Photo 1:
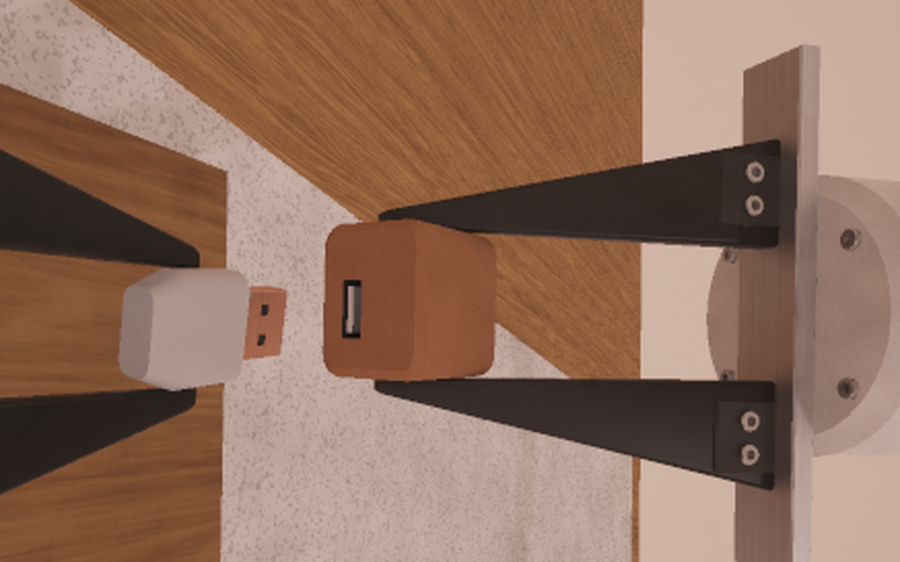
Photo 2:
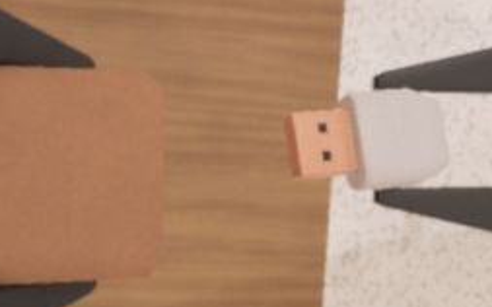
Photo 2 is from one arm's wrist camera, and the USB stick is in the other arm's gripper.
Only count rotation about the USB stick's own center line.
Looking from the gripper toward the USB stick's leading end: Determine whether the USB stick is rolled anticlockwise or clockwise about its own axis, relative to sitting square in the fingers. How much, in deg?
11° clockwise
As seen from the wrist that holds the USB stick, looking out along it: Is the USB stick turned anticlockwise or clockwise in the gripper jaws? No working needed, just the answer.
Clockwise
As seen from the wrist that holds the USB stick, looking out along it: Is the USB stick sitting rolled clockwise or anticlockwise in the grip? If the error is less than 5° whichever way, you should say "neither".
Clockwise
